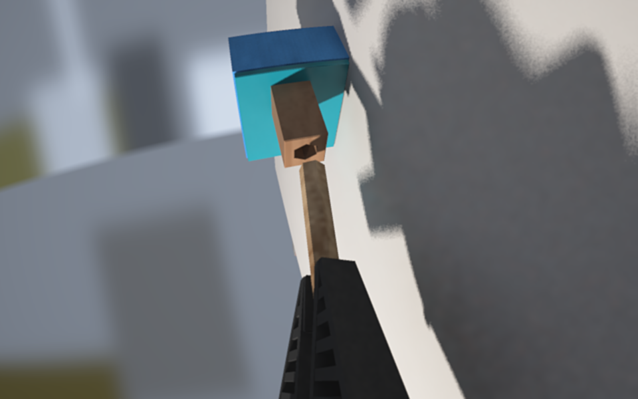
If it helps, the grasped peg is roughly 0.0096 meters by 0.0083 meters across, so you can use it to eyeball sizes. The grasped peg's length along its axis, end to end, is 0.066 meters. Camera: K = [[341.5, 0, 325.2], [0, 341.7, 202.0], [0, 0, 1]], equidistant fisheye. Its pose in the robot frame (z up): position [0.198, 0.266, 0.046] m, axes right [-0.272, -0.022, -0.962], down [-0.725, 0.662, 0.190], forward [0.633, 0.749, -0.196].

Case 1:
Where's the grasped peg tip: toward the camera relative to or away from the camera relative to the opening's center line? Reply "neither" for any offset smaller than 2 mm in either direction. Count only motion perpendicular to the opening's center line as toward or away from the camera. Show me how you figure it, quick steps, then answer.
Leading end at [311, 167], opening at [305, 152]
Gap along the axis ≈ 7.4 mm
Pushed straight in, it lands at [307, 151]
Its miss has a component of 0.5 px toward the camera
Scale that way ≈ 1.49 px/mm
Offset = 0.5 / 1.49 = 0.3 mm
Answer: neither

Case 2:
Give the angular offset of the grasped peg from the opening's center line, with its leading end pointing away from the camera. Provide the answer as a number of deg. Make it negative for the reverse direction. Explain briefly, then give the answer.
If it were straight, the grasped peg would be seen about 59° from end-on
It's seen about 56° from end-on
Its rear end leans 59 - 56 = 3° toward the camera, so its leading end points away from the camera
Answer: 3

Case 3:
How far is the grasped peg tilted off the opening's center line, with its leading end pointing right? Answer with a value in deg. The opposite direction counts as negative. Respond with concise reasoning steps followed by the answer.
Leading end at [311, 167]
30 mm back along its center line: [321, 245]
If it were straight, that would be at [334, 244]
The difference has a component of 11.8 px left
At about 3.1 px/mm, that's 11.8 / 3.1 = 3.8 mm
Its rear end leans asin(3.8 / 30) = 7° that way, so its leading end points right
Answer: 7

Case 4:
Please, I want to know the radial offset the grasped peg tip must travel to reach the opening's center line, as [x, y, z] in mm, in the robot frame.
[0.1, 0.4, 0.5]

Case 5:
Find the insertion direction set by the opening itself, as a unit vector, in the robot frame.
[0.97, -0.26, 0.00]

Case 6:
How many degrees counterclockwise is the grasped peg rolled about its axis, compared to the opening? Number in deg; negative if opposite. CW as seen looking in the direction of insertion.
-14
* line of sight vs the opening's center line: 56 degrees
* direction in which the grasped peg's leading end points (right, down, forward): [-0.13, -0.88, 0.47]
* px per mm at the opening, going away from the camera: 1.5
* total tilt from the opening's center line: 8 degrees
